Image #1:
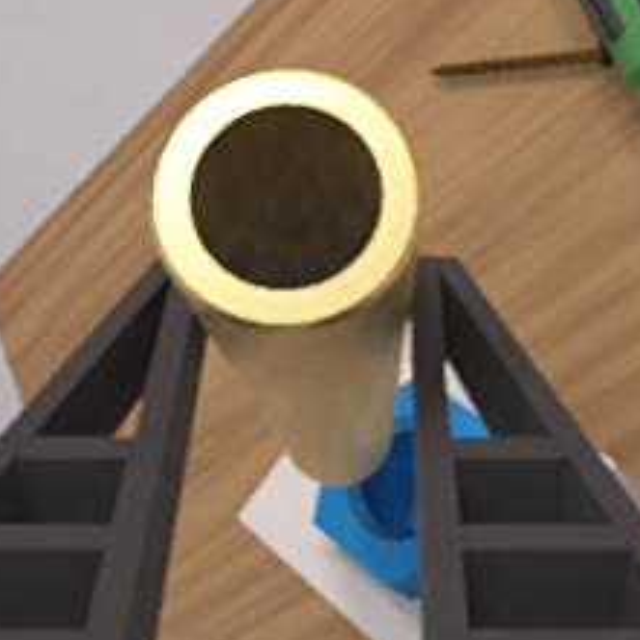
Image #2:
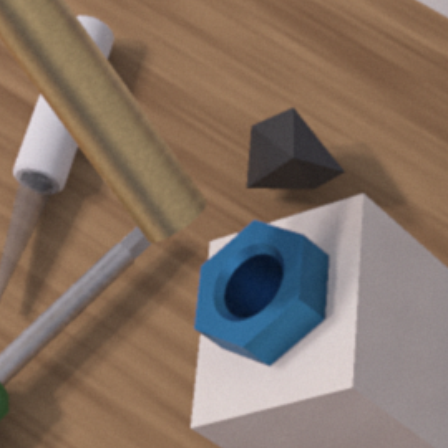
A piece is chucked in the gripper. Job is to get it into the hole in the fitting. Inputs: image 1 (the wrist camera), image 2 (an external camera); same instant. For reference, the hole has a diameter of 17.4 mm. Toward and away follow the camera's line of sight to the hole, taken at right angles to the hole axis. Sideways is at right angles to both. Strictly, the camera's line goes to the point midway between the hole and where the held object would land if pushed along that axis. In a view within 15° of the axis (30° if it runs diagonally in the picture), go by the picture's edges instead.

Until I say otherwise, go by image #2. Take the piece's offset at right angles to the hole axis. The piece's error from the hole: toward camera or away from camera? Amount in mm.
Away from camera, 1.4 mm.
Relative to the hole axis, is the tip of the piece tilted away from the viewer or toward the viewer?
toward
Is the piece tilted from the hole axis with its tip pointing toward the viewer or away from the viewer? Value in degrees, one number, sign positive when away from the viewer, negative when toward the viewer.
-24
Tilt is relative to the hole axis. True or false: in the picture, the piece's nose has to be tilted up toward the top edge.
True
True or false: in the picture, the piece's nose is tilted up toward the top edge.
False
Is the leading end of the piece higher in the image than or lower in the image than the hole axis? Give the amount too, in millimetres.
1.5 mm higher
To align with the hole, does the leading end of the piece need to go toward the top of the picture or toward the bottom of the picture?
down
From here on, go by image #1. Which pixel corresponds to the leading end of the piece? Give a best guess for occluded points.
(337, 429)
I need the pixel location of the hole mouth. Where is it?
(403, 476)
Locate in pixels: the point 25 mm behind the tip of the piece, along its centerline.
(332, 410)
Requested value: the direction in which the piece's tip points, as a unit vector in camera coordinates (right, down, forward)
[0.00, 0.32, 0.95]
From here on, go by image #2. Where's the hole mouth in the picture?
(248, 282)
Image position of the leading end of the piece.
(177, 220)
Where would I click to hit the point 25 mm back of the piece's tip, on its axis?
(114, 133)
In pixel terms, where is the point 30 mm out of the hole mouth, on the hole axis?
(171, 223)
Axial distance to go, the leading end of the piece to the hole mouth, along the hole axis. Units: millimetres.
28.0 mm
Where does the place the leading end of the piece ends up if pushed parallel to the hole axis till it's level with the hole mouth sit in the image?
(249, 274)
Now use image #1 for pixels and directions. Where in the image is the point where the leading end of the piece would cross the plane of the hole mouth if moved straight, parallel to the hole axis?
(411, 482)
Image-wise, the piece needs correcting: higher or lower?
Higher
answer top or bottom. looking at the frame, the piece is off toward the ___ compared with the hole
bottom
